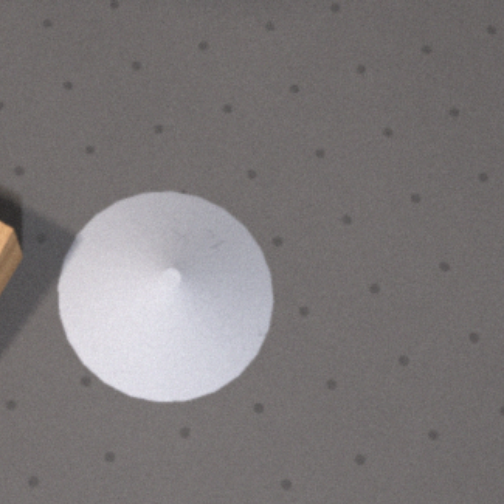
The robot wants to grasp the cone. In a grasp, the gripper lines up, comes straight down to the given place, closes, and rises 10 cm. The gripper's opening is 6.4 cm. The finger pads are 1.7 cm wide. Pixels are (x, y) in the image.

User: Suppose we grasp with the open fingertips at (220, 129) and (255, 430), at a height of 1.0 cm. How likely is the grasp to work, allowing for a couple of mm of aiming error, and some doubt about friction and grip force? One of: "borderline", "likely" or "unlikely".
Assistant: unlikely
